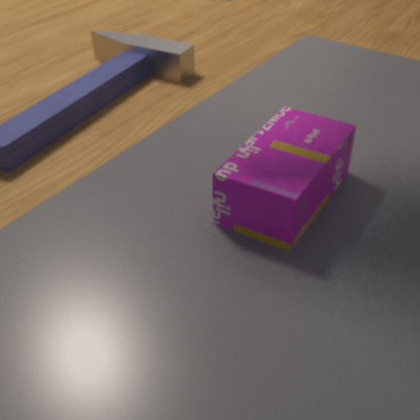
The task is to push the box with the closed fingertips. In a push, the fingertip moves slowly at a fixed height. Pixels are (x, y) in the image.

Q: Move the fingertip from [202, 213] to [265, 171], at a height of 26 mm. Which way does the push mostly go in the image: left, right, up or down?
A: right

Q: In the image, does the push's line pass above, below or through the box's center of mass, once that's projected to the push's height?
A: Through it

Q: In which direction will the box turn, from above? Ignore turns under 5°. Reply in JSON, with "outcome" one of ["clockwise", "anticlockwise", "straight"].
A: {"outcome": "straight"}
